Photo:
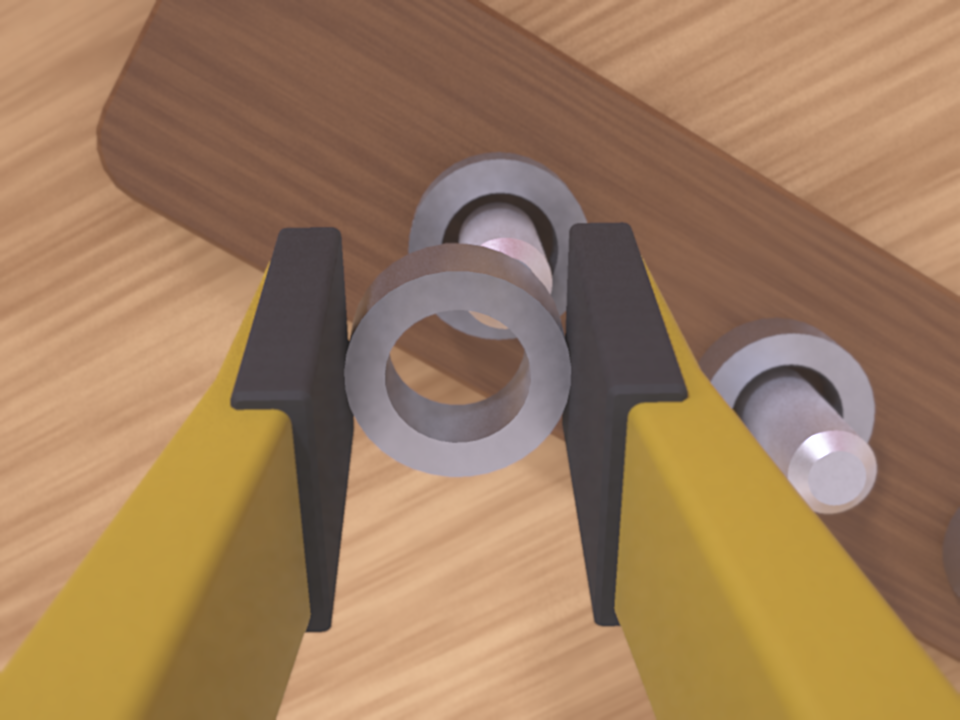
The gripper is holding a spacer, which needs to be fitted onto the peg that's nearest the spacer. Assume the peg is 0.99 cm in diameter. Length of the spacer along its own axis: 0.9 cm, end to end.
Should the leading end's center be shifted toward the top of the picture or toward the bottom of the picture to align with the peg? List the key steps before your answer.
Leading end at [457, 343], peg at [506, 287]
Gap along the axis ≈ 1.7 mm
Pushed straight on, it lands at [457, 339]
Its miss has a component of 51.8 px toward the bottom of the picture
Scale that way ≈ 9.26 px/mm
Offset = 51.8 / 9.26 = 5.6 mm
Answer: Up

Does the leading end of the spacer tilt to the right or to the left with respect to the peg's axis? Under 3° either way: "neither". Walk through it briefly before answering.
Leading end at [457, 343]
10 mm back along its center line: [458, 383]
If it were straight, that would be at [456, 370]
The difference has a component of 1.2 px to the right
At about 10.38 px/mm, that's 1.2 / 10.38 = 0.1 mm
Its back end leans asin(0.1 / 10) = 1° that way, so its leading end points to the left
Answer: neither

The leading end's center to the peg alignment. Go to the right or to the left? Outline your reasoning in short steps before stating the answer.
Leading end at [457, 343], peg at [506, 287]
Gap along the axis ≈ 1.7 mm
Pushed straight on, it lands at [457, 339]
Its miss has a component of 49.0 px to the left
Scale that way ≈ 9.51 px/mm
Offset = 49.0 / 9.51 = 5.2 mm
Answer: Right

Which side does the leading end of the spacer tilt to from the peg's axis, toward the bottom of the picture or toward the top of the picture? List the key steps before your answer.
Leading end at [457, 343]
10 mm back along its center line: [458, 383]
If it were straight, that would be at [456, 370]
The difference has a component of 13.9 px toward the bottom of the picture
At about 9.94 px/mm, that's 13.9 / 9.94 = 1.4 mm
Its back end leans asin(1.4 / 10) = 8° that way, so its leading end points toward the top of the picture
Answer: Up
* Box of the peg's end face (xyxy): [476, 257, 536, 316]
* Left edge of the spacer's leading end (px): [351, 343]
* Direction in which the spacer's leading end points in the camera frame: [-0.02, -0.40, 0.92]
